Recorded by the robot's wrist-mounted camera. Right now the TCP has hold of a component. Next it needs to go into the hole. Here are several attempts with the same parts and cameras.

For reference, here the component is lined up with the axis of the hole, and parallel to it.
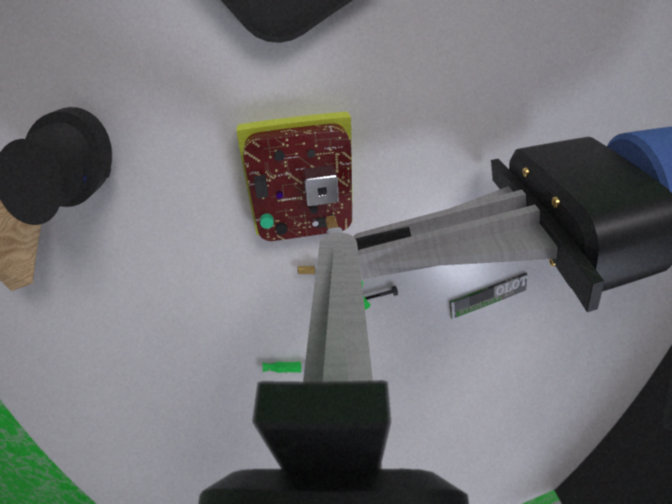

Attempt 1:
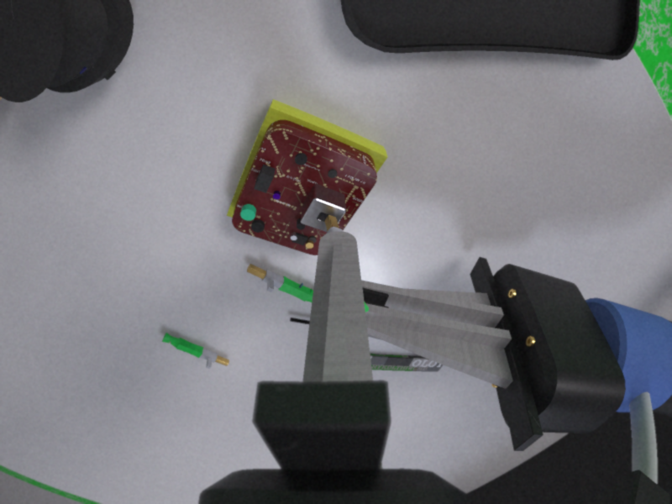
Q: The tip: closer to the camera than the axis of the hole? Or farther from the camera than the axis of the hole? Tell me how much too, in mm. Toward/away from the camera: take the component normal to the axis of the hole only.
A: 0.5 mm closer
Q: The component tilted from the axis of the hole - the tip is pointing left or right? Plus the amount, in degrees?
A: 8.4° left
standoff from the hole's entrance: 2.3 mm

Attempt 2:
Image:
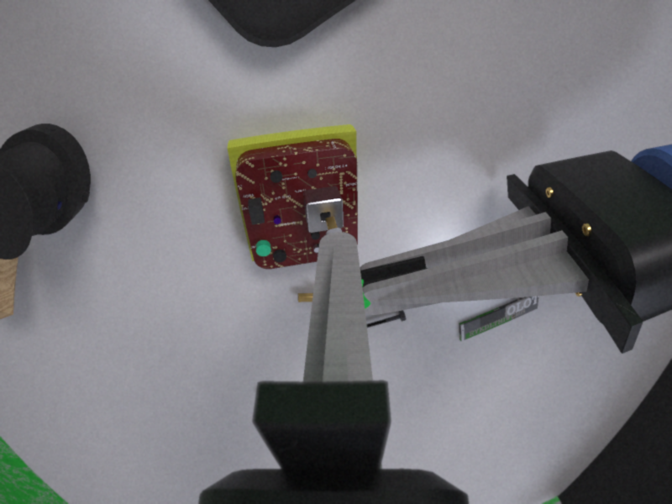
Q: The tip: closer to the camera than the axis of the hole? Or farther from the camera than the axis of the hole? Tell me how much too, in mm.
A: 2.8 mm farther
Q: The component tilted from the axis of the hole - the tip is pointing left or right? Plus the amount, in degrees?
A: 0.9° right
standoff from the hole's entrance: 0.2 mm

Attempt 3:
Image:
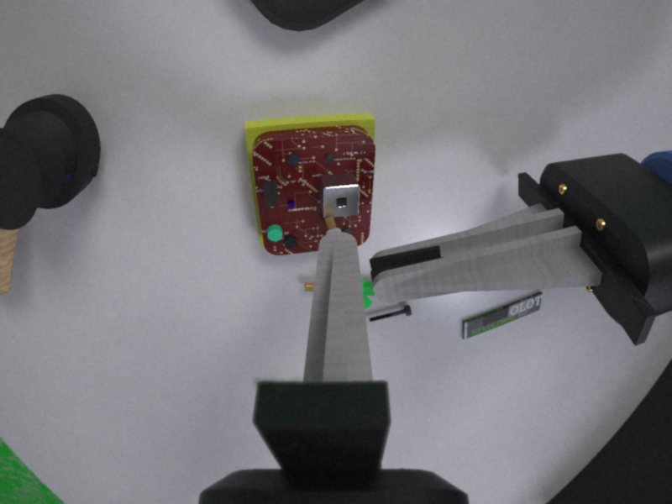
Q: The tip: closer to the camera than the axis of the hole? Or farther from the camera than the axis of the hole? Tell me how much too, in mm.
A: 7.0 mm farther
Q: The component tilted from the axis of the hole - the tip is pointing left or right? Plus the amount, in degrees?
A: 1.1° left
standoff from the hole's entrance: 1.0 mm
